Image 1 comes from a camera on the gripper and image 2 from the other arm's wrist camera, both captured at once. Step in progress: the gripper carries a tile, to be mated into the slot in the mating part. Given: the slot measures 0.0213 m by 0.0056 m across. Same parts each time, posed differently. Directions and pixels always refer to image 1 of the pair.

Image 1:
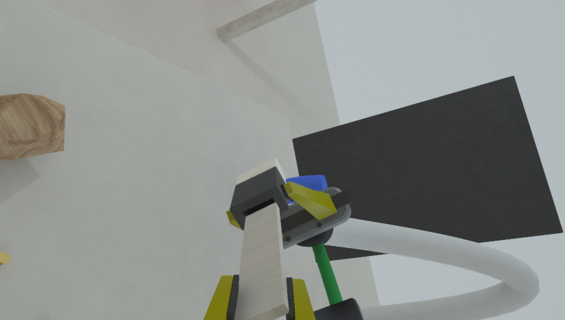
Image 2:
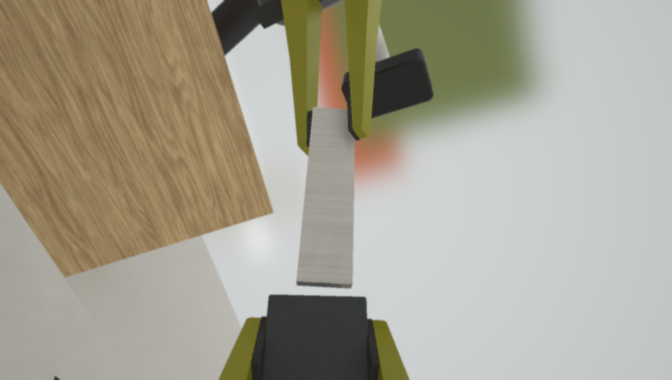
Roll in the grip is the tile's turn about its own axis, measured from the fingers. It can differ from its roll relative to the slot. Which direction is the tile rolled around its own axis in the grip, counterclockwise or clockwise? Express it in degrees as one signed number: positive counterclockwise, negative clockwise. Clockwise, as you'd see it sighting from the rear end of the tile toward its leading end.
31
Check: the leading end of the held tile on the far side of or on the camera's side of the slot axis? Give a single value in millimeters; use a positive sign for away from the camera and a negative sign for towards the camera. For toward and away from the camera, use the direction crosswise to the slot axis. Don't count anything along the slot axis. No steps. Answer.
-1.1
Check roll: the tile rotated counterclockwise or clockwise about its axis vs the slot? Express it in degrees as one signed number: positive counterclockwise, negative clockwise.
0
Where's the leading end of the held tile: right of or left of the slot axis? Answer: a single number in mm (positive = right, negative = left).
2.0
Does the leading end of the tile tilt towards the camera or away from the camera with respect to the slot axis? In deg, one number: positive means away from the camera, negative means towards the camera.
2
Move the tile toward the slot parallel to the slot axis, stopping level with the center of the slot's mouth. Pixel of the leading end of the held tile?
[262, 207]
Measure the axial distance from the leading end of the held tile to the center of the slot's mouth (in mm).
6.5 mm

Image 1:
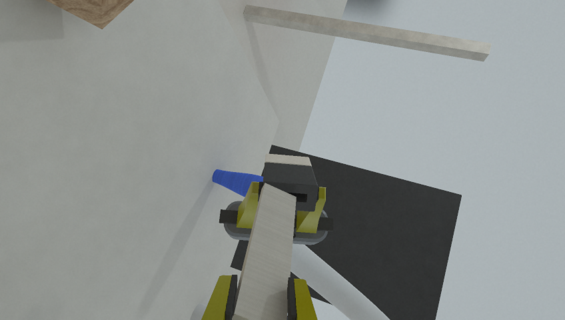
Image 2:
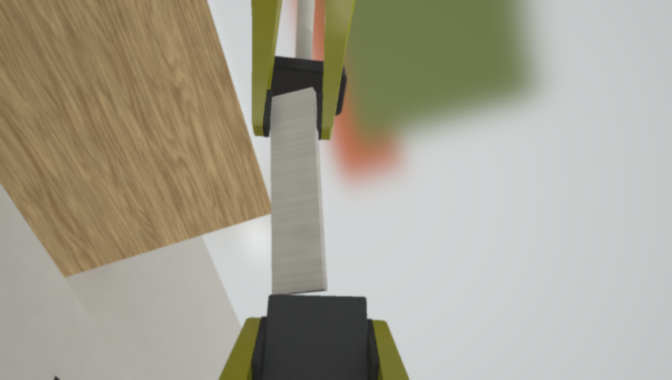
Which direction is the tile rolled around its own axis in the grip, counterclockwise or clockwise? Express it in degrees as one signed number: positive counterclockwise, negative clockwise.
-22
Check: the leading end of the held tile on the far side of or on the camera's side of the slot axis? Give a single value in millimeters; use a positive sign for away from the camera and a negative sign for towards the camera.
-5.4
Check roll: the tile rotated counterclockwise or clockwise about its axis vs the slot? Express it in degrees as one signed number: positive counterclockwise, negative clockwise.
-21
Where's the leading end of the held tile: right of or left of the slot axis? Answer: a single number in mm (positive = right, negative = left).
-6.0
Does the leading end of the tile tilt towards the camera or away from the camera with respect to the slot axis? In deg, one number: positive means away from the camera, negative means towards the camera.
-10
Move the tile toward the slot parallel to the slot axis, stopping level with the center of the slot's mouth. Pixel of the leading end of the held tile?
[279, 189]
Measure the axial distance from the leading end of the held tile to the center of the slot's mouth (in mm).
4.8 mm

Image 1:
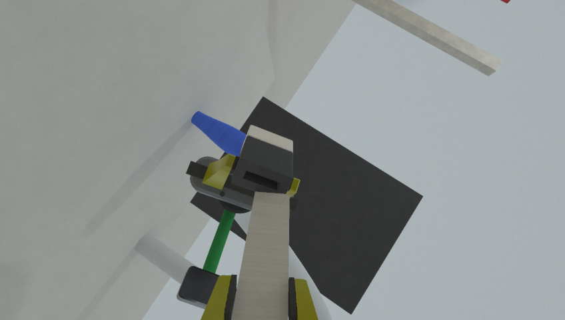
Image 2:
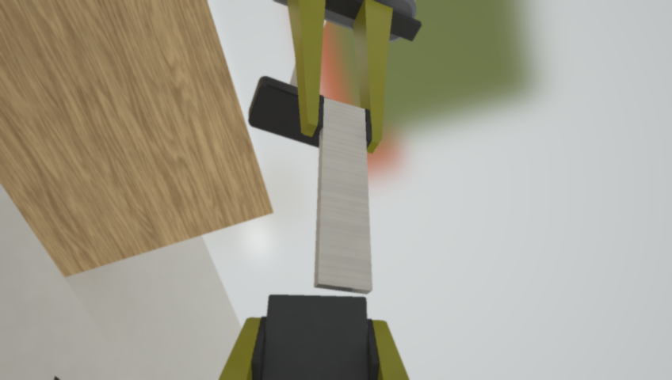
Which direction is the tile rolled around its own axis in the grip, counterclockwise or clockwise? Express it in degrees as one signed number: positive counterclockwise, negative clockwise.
0
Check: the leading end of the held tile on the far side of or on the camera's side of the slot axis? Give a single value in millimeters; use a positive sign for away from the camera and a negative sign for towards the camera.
7.4
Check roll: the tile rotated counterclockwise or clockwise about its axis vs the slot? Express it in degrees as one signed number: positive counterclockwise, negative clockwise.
18
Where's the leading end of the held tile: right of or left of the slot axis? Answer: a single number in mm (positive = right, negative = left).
7.3
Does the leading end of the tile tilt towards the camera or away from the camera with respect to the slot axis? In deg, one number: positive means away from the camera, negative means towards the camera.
0
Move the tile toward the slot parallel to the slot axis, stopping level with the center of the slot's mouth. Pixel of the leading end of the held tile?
[272, 193]
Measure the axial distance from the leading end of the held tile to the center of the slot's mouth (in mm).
3.4 mm
